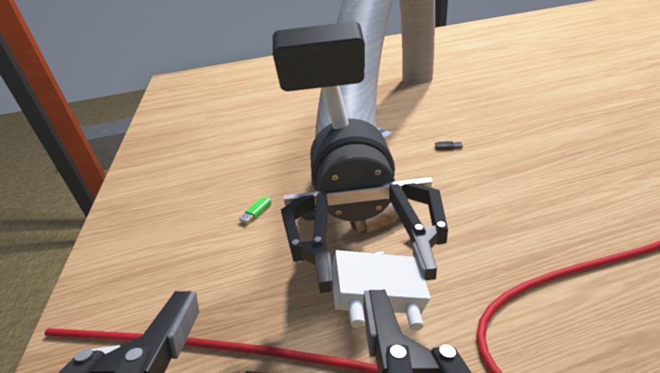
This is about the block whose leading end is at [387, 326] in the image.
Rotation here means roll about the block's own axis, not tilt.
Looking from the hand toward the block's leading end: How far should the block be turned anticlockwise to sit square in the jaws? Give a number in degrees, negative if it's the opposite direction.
-16.6

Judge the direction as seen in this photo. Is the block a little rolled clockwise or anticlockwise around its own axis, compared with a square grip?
Clockwise
